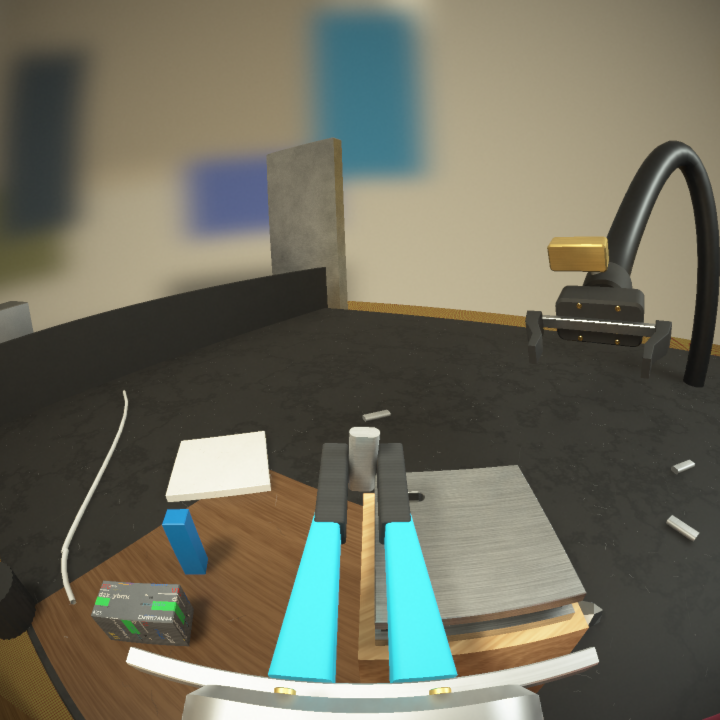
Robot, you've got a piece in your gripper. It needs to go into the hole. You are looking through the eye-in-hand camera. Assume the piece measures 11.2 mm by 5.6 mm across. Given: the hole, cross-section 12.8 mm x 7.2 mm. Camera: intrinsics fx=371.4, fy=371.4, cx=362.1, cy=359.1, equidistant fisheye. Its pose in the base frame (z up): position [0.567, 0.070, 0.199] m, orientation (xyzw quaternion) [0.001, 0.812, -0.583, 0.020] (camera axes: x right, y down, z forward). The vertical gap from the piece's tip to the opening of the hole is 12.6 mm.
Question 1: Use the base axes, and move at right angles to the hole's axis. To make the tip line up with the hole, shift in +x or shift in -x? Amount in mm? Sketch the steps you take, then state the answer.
Move right ≈ 21.4 mm, along [-1.00, 0.03, 0.00]
Move away from the camera ≈ 7.6 mm, along [-0.03, -1.00, 0.00]
x: 21.4 × -1.0 + 7.6 × -0.03 = -21.6 mm
=> 21.6 mm -x
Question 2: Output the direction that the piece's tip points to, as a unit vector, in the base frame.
[0.08, -0.20, -0.98]
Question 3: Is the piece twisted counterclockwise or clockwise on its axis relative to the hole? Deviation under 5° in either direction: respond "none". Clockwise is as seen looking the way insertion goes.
none
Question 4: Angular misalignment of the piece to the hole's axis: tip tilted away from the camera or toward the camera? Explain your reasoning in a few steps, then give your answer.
If it were straight, the piece would be seen about 52° from end-on
It's seen about 40° from end-on
Its back end leans 52 - 40 = 12° toward the camera, so its tip points away from the camera
=> away
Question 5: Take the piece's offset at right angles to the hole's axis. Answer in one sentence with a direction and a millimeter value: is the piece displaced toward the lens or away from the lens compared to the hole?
It is displaced 7.6 mm toward the lens.
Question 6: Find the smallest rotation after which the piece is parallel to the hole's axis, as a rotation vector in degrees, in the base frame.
[11, 5, 0]
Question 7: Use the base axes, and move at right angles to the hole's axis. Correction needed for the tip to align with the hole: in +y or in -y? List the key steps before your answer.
Move right ≈ 21.4 mm, along [-1.00, 0.03, 0.00]
Move away from the camera ≈ 7.6 mm, along [-0.03, -1.00, 0.00]
y: 21.4 × 0.03 + 7.6 × -1.0 = -7.0 mm
=> -y
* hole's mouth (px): (410, 497)
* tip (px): (361, 486)
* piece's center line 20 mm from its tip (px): (363, 452)
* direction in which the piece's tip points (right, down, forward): [-0.04, 0.86, 0.50]
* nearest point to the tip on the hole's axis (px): (411, 475)
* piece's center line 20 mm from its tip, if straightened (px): (359, 446)
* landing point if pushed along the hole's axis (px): (362, 508)
